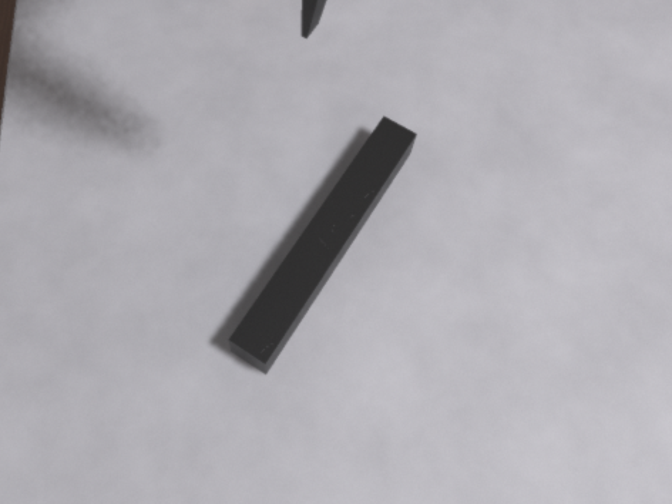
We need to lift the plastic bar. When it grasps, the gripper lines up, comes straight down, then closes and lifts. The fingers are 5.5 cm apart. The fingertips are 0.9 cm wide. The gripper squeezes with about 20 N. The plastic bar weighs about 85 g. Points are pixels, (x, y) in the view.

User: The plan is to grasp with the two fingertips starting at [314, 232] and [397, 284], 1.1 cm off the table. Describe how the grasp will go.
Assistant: A finger hits the plastic bar on the way in.
